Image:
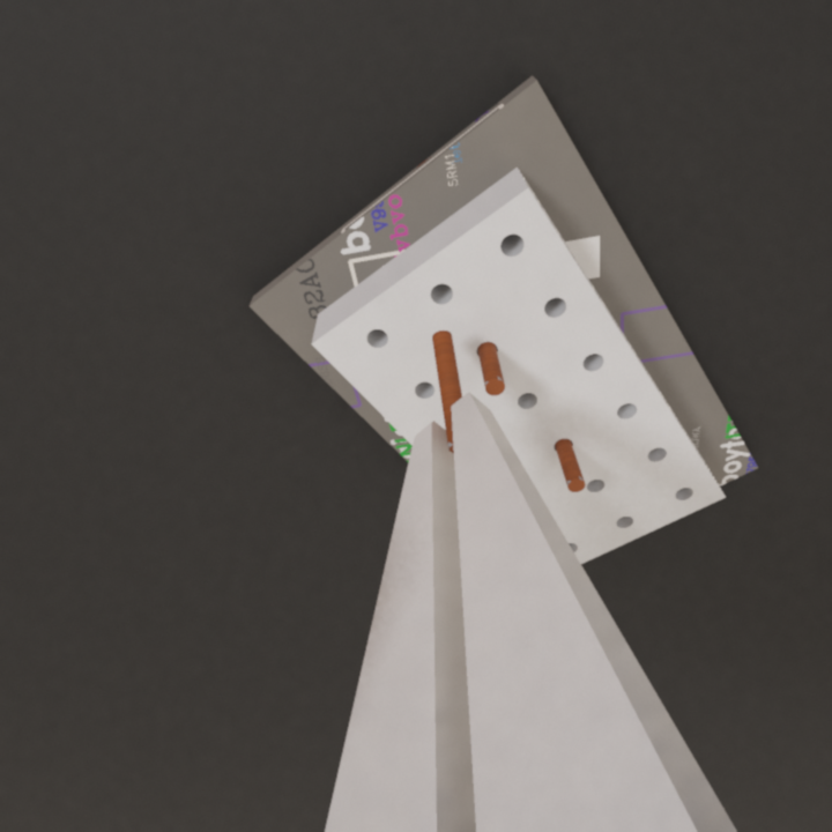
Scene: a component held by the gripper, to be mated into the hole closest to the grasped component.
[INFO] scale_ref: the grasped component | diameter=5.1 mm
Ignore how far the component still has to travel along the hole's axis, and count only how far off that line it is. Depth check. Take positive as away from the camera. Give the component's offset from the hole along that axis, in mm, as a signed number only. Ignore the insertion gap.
+6.7

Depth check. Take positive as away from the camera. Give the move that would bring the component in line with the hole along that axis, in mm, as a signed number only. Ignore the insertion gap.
-6.7

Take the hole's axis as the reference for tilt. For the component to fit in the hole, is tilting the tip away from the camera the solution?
Yes

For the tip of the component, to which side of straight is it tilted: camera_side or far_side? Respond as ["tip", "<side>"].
["tip", "camera_side"]

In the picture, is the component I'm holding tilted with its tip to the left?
Yes

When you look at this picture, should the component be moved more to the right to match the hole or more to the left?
right

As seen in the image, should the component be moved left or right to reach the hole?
Right
